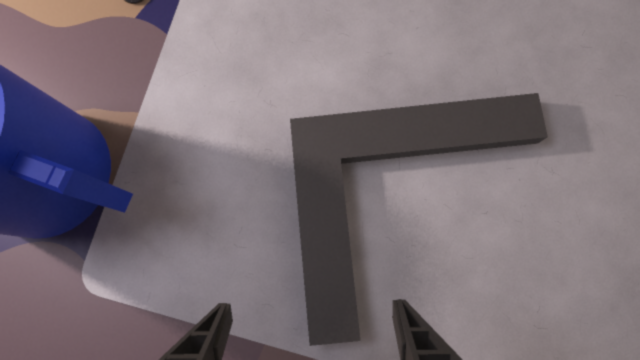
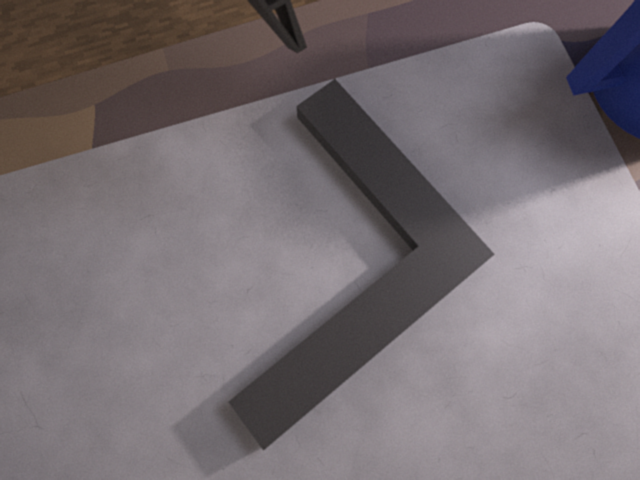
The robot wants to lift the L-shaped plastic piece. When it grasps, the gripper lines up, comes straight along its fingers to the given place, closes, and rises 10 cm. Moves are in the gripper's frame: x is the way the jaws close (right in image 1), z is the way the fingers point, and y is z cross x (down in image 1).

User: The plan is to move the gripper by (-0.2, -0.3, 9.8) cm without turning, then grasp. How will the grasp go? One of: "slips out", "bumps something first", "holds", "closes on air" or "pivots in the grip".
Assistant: closes on air

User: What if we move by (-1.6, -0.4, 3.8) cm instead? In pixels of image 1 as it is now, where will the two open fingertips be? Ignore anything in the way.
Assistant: (213, 251) and (346, 248)

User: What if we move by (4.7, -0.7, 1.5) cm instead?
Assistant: (353, 269) and (506, 266)
